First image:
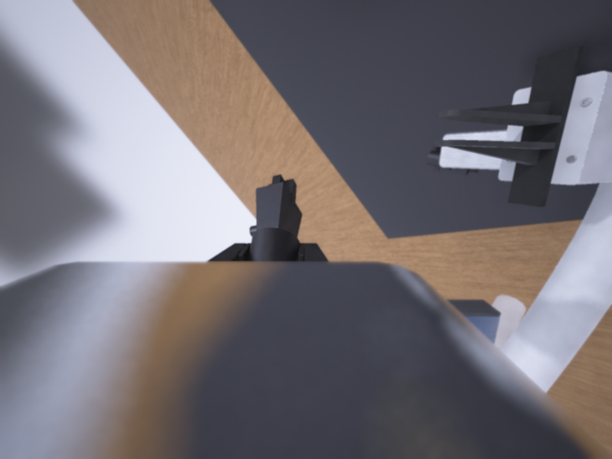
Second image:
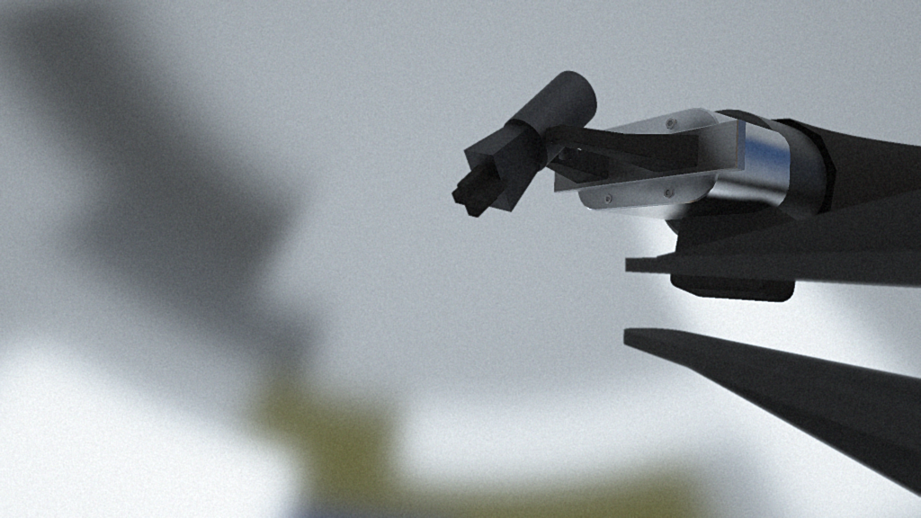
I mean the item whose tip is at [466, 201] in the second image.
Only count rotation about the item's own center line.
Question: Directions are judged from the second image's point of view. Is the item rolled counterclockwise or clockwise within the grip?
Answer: clockwise

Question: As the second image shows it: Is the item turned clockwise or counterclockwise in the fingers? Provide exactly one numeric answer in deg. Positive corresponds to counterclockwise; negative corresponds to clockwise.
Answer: -19.5
